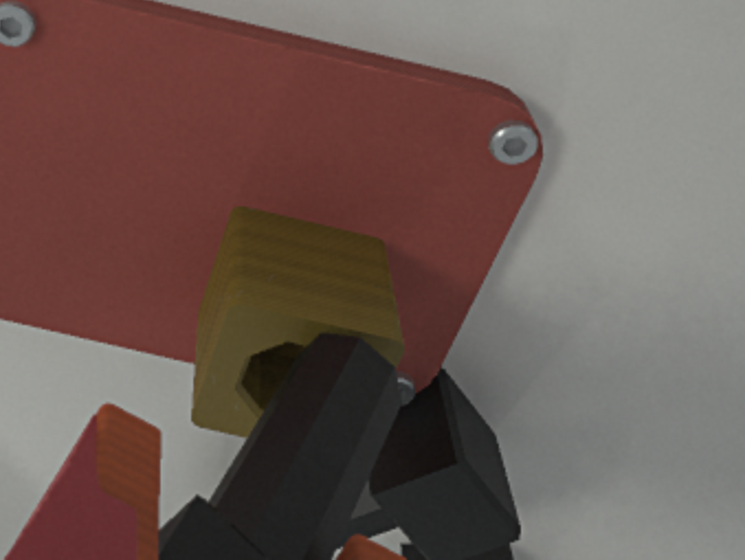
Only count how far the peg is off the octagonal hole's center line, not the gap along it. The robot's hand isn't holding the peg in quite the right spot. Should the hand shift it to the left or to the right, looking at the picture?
It should shift it to the left.

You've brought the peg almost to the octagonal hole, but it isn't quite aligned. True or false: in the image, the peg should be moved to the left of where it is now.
True

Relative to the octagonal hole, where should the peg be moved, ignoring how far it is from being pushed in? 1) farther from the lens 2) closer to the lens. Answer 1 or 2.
1

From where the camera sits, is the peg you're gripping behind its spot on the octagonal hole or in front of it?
In front

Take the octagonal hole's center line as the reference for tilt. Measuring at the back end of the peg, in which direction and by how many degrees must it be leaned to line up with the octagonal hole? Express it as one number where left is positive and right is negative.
-24°

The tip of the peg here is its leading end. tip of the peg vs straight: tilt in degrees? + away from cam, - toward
+7°

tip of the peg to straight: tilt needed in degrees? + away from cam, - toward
-7°
